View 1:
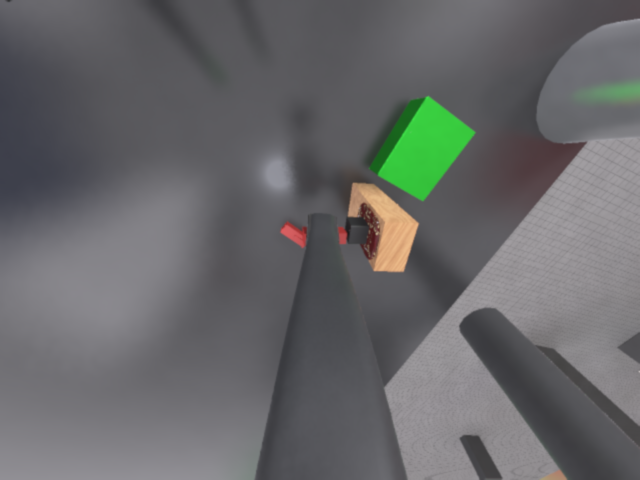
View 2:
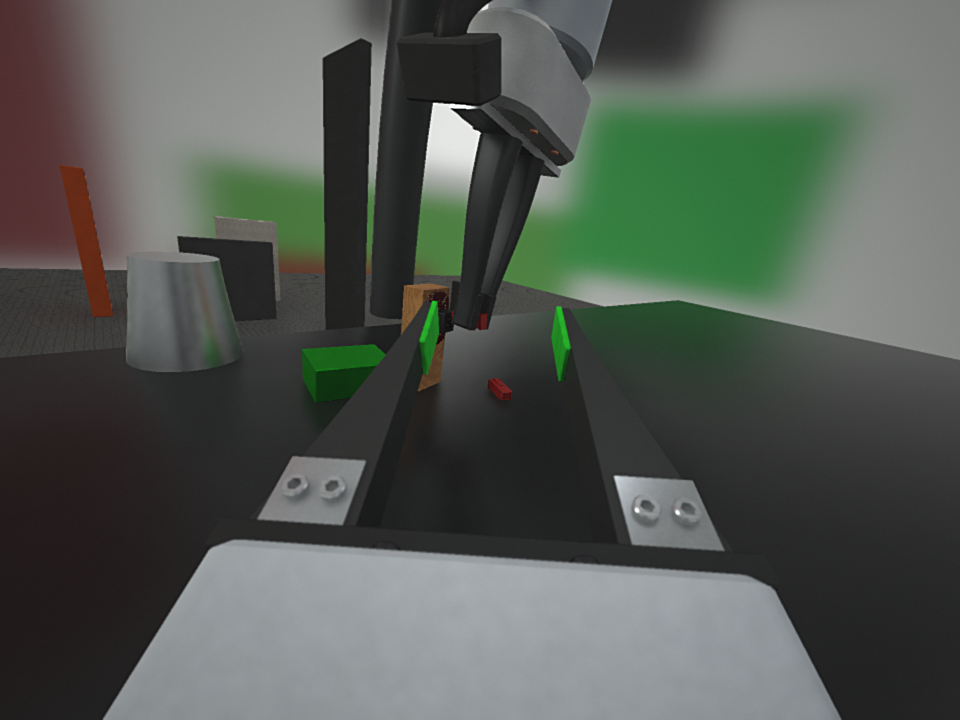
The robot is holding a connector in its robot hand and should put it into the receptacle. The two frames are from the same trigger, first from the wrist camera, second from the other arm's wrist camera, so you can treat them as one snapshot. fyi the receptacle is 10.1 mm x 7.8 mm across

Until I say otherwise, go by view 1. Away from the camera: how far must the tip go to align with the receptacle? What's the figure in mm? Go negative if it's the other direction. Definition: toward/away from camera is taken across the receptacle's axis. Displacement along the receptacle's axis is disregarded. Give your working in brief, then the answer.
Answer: View 1: tip at [344, 235], receptacle at [347, 229]
View 2: tip at [454, 316], receptacle at [449, 322]
Let g be the gap along the axis, d the offset away from view 1's camera, and s the offset downward in view 1
s ≈ 3.6 mm
In view 1 it looks 1.8 mm out along the axis: 0.97 g + 0.23 d = 1.8
In view 2 it looks -5.0 mm across the axis (down is positive): 0.72 d - 0.7 s = -5.0
Solving: g = 2.7 mm, d = -3.4 mm
=> 3.4
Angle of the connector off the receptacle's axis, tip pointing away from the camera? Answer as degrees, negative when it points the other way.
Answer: 4
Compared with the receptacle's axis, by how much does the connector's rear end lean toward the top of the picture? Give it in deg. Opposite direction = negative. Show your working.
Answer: Tip at [344, 235]
20 mm back along its center line: [313, 235]
If it were straight, that would be at [313, 234]
The difference has a component of 1.4 px toward the bottom of the picture
At about 1.57 px/mm, that's 1.4 / 1.57 = 0.9 mm
Its rear end leans asin(0.9 / 20) = 3° that way, so its tip points toward the top of the picture
=> -3
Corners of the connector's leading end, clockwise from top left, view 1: [343, 226], [347, 233], [345, 243], [341, 236]
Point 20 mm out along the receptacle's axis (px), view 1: [317, 228]
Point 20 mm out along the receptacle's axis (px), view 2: [470, 328]
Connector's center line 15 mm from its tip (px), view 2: [470, 319]
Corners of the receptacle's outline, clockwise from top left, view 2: [447, 316], [453, 315], [451, 327], [445, 329]
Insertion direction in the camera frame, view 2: [-0.84, -0.28, 0.47]
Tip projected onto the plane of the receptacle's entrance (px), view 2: [451, 316]
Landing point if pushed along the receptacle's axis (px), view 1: [348, 235]
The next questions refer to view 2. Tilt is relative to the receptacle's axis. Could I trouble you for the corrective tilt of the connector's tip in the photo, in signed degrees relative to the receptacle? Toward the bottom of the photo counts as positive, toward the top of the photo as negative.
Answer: -5°
